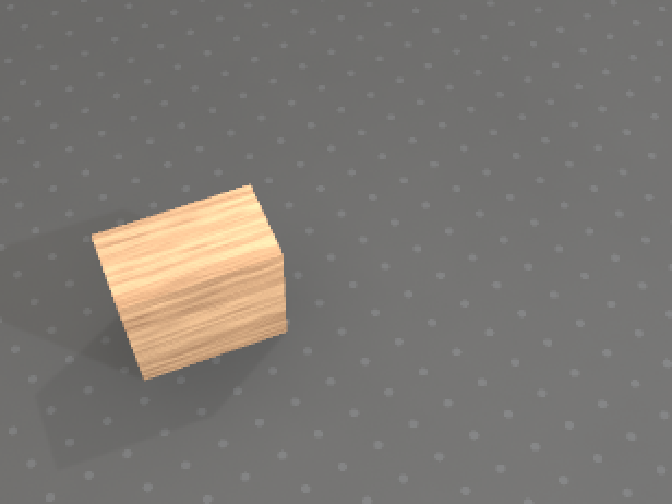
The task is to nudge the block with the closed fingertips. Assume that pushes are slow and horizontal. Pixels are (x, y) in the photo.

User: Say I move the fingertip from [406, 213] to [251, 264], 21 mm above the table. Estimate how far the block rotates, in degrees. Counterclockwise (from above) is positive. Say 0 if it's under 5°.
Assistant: 0

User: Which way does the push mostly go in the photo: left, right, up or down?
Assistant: left
